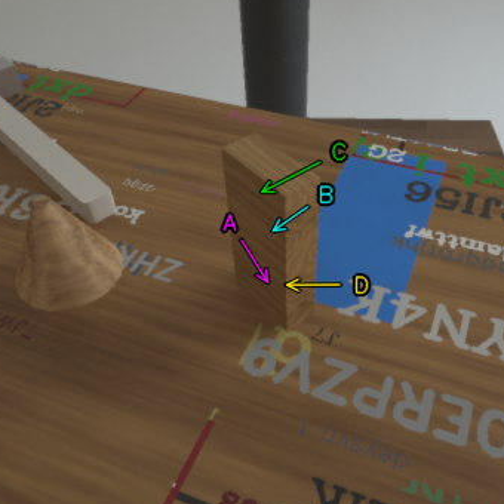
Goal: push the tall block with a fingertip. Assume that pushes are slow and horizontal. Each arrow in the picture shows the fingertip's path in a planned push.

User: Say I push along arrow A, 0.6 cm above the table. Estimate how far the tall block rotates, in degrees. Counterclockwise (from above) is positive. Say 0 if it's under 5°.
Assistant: 0
